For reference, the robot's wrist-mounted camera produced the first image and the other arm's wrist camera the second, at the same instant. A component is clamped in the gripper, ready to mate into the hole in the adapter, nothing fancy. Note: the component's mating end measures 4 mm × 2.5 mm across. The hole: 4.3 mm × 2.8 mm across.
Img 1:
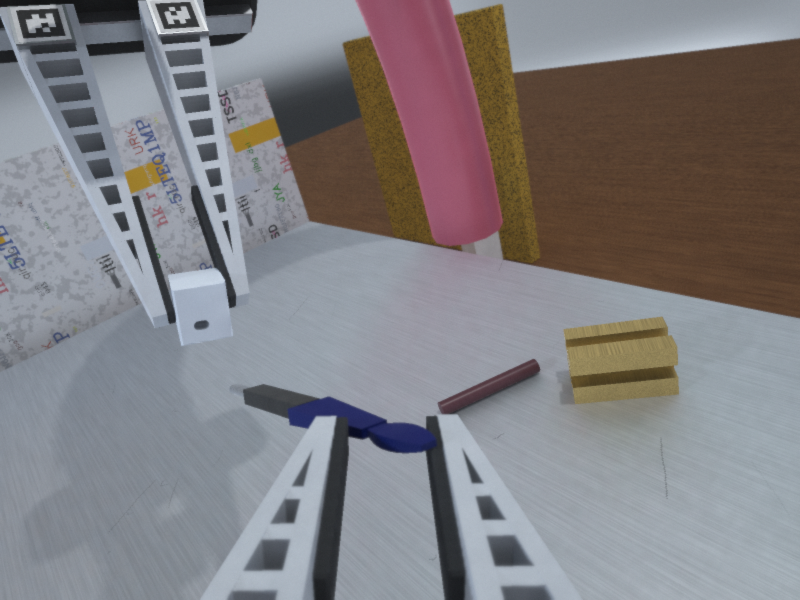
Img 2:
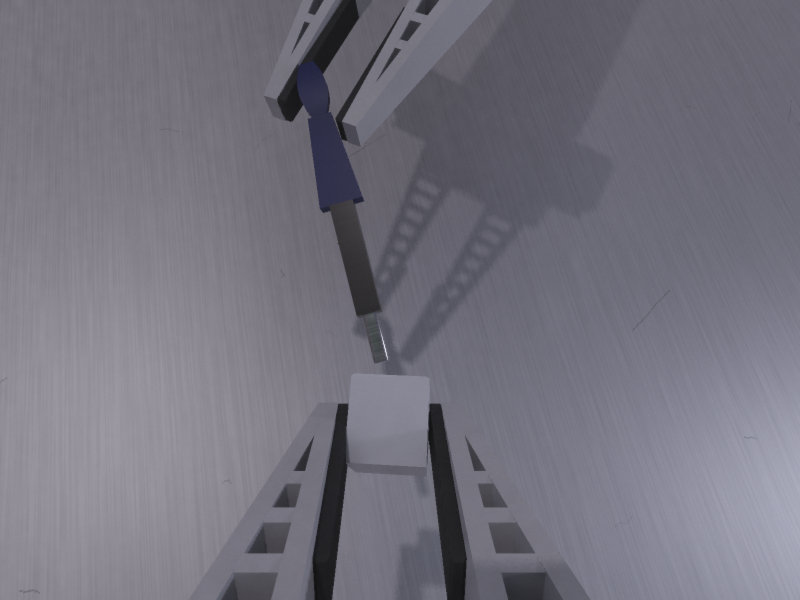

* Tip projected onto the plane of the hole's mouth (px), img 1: (229, 373)
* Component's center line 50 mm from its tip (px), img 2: (334, 175)
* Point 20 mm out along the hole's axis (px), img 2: (404, 301)
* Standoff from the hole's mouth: 11 mm
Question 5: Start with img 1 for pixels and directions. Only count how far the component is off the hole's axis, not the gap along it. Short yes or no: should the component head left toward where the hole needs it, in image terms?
Yes
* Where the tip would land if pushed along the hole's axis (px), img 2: (379, 405)
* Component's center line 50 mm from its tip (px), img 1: (329, 416)
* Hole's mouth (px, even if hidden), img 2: (399, 389)
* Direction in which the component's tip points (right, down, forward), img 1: [-0.63, -0.01, 0.78]
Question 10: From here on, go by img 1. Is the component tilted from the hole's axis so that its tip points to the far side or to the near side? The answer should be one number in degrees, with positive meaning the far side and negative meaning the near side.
10
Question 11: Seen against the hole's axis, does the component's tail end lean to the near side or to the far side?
Near side
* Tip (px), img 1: (235, 388)
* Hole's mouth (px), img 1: (201, 325)
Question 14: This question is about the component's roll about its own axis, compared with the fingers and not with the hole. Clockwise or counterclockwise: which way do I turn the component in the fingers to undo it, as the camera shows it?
clockwise
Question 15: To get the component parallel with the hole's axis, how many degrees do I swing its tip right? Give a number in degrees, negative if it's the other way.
19
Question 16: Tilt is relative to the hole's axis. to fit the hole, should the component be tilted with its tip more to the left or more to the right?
right
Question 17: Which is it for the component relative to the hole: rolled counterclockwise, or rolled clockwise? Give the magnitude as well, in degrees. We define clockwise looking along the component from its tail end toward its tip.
Clockwise, 4°
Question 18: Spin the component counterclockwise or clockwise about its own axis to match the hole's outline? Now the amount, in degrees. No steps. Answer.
Counterclockwise, 4°
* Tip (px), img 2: (382, 362)
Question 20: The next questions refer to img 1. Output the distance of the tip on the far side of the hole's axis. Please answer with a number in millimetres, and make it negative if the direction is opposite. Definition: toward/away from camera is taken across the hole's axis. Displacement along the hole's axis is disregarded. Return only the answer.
18
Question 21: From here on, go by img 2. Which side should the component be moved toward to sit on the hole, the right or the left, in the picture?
right
